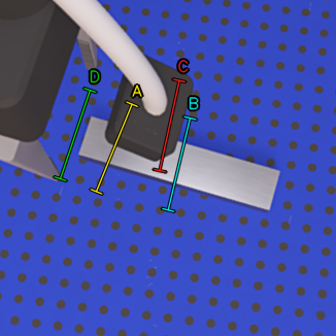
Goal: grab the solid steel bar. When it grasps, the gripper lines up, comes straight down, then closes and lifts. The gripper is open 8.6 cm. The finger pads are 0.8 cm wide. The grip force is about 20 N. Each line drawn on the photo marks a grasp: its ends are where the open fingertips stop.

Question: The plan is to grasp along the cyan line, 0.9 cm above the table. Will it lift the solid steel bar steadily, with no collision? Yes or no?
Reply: Yes
